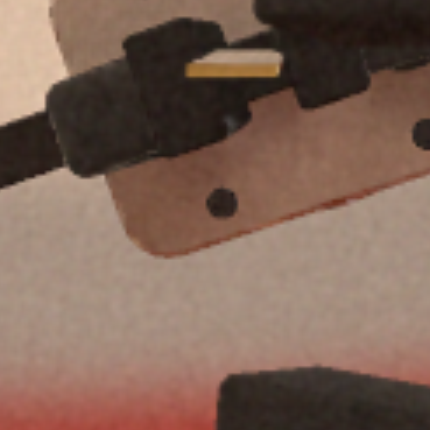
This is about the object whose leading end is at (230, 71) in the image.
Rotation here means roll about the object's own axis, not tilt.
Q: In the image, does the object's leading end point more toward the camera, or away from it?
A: Toward
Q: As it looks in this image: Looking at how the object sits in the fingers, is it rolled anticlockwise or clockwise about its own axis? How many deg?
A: 20° clockwise
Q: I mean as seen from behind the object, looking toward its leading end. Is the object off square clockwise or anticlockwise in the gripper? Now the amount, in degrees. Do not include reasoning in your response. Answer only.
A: 20° anticlockwise
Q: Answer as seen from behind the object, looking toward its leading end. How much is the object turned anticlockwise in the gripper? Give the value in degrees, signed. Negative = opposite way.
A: 20
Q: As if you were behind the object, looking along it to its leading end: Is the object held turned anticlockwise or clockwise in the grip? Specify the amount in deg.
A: 20° anticlockwise
